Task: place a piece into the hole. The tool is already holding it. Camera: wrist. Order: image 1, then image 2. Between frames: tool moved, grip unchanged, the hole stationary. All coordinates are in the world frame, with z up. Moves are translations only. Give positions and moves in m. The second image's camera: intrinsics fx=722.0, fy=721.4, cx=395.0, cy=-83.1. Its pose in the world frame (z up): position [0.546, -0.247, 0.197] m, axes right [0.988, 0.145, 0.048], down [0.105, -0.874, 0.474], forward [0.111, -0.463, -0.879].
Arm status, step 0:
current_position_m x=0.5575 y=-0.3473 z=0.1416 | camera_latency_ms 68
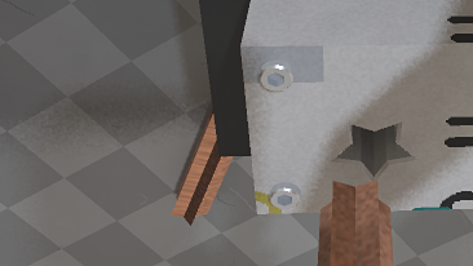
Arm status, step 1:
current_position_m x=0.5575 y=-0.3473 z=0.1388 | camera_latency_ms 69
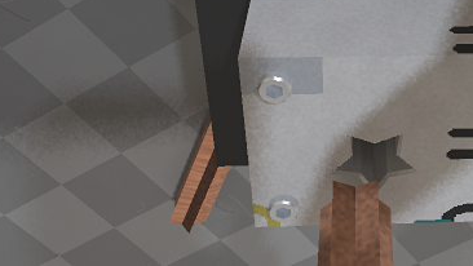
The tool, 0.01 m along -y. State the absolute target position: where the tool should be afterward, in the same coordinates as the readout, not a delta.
x=0.5575 y=-0.3573 z=0.1388
